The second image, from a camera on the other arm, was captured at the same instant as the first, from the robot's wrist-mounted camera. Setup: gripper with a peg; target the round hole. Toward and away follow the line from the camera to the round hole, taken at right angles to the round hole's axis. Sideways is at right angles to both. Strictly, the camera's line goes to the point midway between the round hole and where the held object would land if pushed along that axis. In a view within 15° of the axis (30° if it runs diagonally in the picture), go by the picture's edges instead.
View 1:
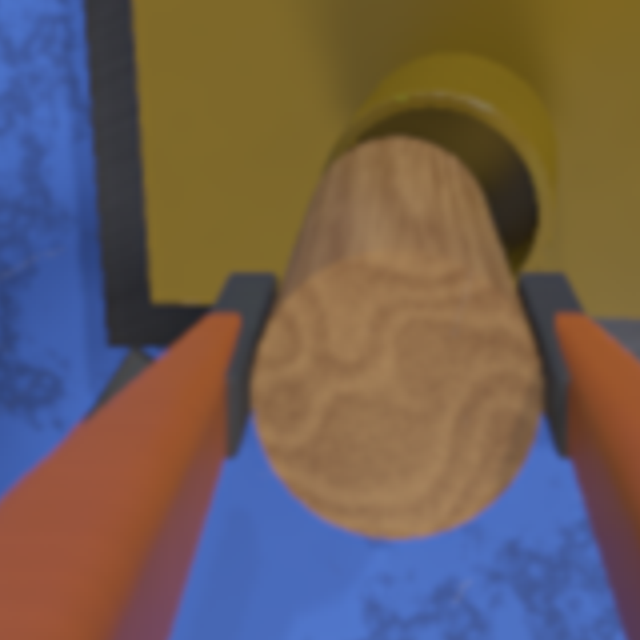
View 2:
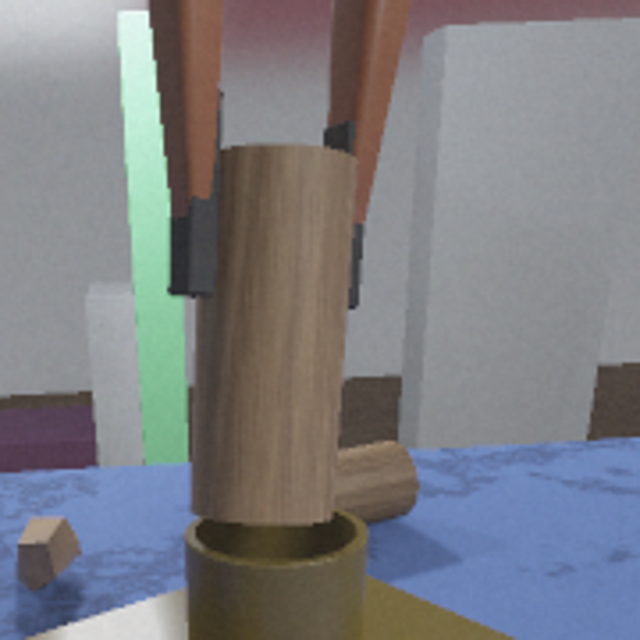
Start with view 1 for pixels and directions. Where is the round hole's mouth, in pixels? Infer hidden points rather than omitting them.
(434, 209)
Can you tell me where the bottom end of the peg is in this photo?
(397, 230)
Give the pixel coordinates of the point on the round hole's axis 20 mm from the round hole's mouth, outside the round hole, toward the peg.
(417, 254)
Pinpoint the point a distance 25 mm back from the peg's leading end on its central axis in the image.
(397, 273)
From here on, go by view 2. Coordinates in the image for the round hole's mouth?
(275, 529)
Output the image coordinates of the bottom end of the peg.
(260, 513)
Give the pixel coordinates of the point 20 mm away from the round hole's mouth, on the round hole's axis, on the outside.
(275, 440)
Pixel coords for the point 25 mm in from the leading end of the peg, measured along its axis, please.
(266, 392)
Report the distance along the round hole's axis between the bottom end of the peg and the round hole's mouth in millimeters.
6 mm
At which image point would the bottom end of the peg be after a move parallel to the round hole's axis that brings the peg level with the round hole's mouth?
(260, 537)
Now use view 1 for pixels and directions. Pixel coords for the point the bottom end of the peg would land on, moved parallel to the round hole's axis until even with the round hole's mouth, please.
(402, 218)
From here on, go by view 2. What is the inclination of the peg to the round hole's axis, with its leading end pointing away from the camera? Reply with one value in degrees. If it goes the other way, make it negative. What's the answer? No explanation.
-11
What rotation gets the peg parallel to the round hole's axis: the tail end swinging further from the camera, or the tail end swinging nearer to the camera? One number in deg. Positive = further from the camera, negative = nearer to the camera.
-11
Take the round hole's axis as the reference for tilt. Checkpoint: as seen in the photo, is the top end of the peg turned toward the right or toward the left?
right
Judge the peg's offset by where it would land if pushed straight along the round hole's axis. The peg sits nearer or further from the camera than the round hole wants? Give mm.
Nearer, 5 mm.
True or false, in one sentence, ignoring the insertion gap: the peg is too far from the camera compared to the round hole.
False, it is not too far from the camera.
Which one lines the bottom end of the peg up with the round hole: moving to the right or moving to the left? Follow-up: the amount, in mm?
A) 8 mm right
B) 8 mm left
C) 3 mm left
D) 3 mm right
D
